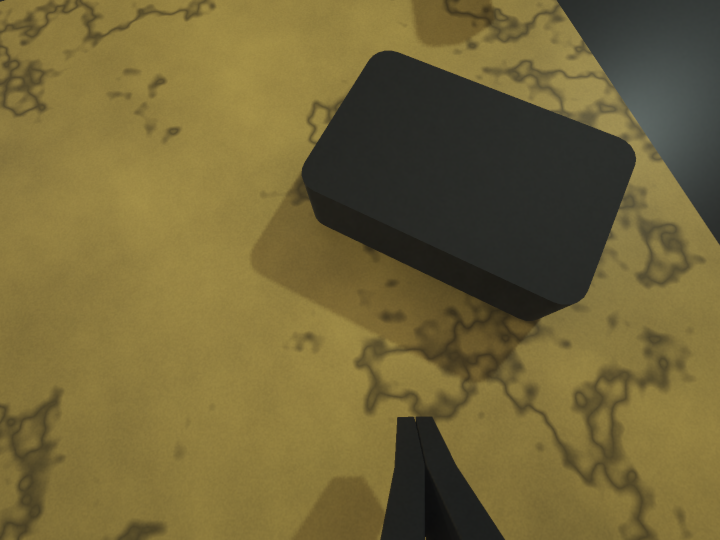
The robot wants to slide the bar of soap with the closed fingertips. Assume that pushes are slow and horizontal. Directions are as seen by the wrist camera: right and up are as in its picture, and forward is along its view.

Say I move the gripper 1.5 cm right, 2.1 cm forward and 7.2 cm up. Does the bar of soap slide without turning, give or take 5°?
Yes.
